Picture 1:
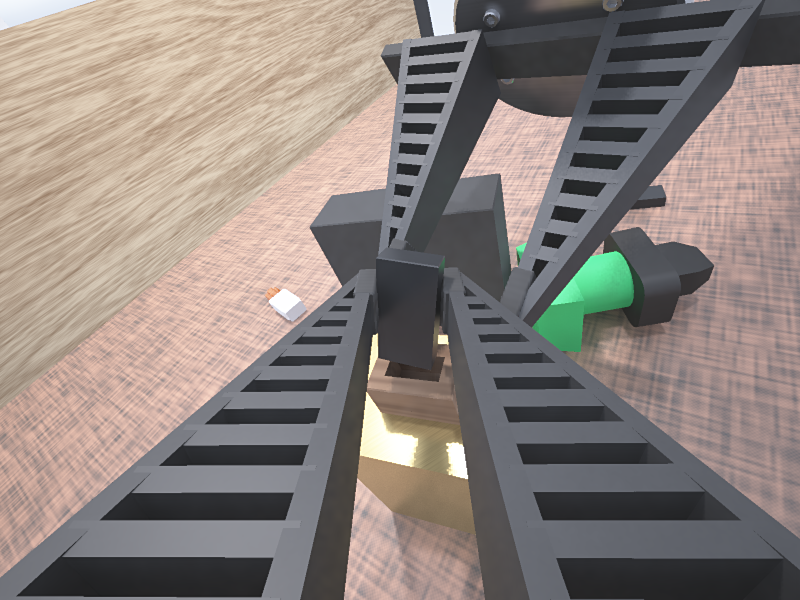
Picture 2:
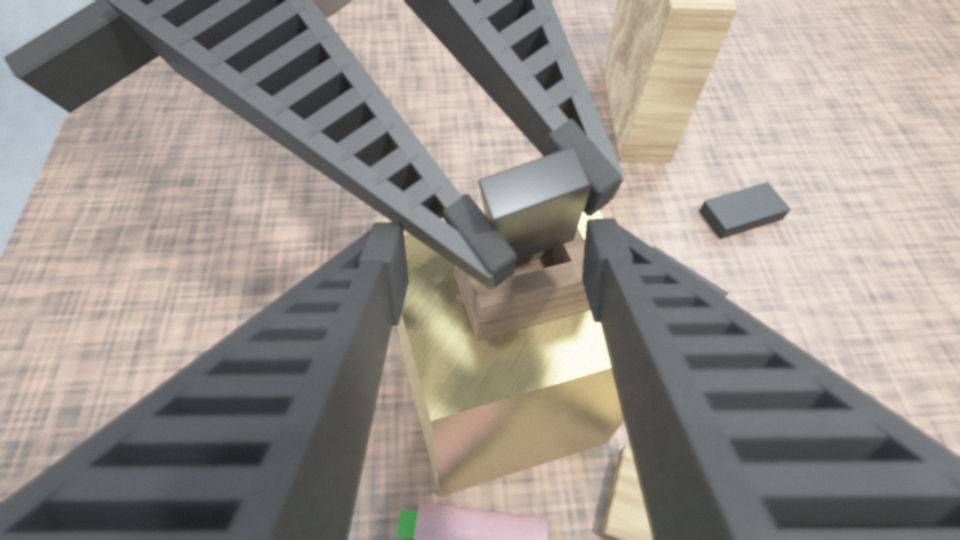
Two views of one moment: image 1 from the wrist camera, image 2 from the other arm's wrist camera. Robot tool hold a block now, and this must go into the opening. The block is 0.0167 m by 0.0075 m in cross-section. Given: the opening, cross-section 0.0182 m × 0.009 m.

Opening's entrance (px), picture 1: (414, 366)
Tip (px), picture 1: (407, 357)
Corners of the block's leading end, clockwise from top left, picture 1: (386, 344), (436, 355), (430, 371), (378, 358)
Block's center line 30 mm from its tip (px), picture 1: (410, 269)
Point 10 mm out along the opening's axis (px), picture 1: (405, 347)
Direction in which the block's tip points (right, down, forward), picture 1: [-0.01, 0.86, 0.51]
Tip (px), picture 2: (531, 238)
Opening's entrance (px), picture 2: (527, 255)
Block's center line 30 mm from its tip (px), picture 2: (533, 190)
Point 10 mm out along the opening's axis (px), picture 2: (531, 227)
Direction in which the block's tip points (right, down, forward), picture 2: [0.08, 0.21, 0.97]
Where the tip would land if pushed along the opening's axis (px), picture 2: (528, 253)
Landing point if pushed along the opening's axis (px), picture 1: (412, 367)
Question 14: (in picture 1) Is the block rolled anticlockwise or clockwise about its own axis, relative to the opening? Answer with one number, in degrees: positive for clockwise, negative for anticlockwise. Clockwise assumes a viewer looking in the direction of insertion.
-1.1
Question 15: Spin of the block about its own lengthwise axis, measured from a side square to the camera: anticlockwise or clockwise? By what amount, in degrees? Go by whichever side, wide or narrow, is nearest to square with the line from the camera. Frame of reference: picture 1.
Clockwise, 16.2 degrees
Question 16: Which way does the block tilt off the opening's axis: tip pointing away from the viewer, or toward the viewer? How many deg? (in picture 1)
Toward, 7.7 degrees
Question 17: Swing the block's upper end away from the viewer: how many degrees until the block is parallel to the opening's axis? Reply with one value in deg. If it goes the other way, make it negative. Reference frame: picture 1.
-7.7
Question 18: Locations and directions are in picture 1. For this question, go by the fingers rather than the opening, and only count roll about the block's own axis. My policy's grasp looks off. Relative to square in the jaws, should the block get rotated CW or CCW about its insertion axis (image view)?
CCW
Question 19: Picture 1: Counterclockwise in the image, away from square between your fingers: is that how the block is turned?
No
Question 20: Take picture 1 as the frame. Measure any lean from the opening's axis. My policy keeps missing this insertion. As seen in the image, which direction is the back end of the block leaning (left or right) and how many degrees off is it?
Right, 20.8 degrees
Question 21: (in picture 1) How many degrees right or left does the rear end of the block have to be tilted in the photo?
20.8° left.
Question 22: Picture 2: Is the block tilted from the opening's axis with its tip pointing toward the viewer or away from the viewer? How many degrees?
Away, 22.1 degrees
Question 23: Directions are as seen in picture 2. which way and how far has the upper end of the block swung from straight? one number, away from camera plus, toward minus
-22.1°
